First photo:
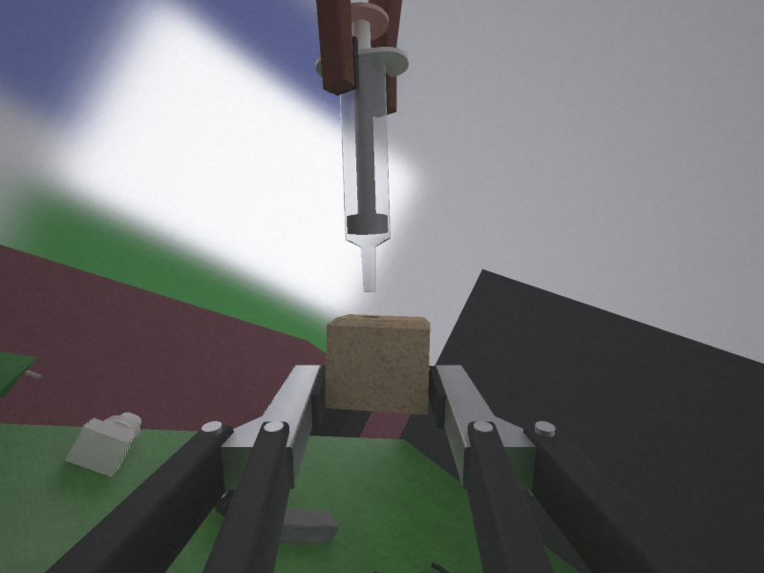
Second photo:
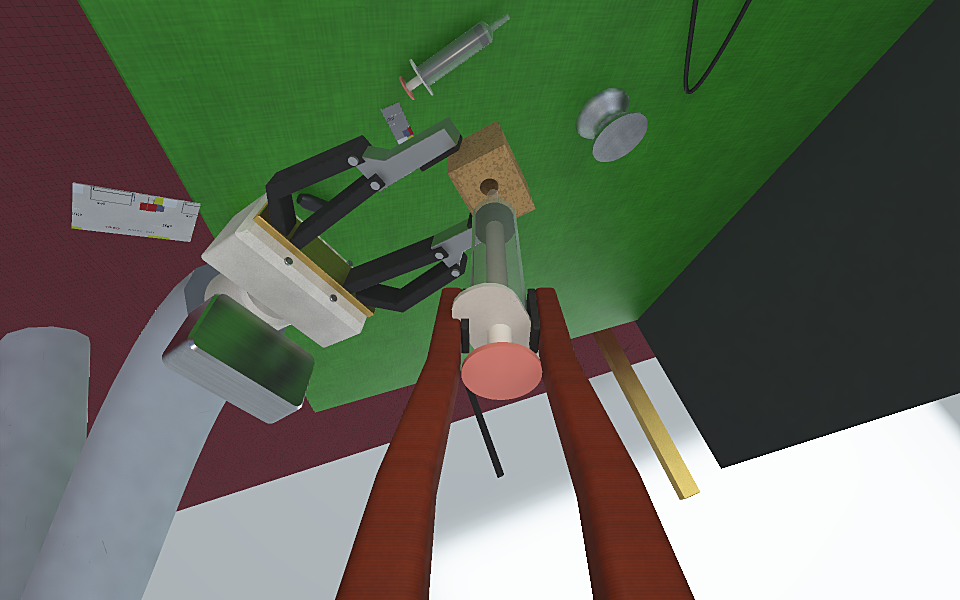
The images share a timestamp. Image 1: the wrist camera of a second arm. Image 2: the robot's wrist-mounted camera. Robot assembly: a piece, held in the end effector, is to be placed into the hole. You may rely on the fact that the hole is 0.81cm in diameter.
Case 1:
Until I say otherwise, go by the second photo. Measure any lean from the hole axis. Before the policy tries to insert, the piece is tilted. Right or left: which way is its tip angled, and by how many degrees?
Right, 4.0 degrees
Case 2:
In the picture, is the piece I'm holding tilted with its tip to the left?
No
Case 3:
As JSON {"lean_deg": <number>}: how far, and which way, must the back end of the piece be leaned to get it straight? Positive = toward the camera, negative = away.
{"lean_deg": -2.1}
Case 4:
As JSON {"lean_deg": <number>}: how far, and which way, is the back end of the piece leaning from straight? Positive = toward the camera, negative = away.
{"lean_deg": 2.1}
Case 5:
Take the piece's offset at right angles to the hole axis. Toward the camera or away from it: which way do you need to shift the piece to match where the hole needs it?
Away
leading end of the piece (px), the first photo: (369, 292)
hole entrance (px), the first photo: (371, 316)
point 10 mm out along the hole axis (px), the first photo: (371, 289)
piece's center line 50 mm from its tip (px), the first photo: (365, 155)
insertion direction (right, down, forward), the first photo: [-0.03, 1.00, -0.01]
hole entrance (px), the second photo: (489, 187)
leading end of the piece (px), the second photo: (492, 194)
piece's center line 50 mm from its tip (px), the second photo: (496, 263)
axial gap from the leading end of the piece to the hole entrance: 9 mm
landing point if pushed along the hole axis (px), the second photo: (490, 183)
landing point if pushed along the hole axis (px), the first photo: (368, 316)
